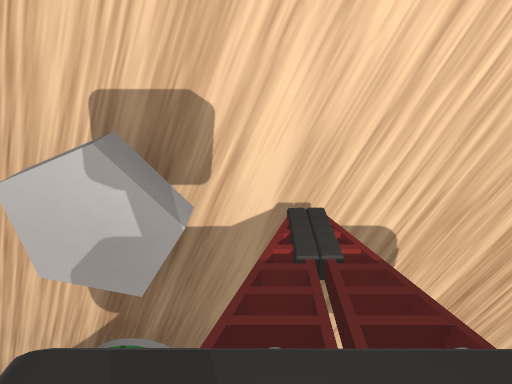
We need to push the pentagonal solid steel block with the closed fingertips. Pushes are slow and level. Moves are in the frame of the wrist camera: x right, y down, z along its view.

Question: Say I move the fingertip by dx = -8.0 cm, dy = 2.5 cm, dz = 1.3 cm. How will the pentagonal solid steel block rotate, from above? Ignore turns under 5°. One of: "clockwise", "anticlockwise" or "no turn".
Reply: clockwise

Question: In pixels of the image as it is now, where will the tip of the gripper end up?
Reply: [134, 266]

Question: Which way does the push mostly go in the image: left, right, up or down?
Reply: left
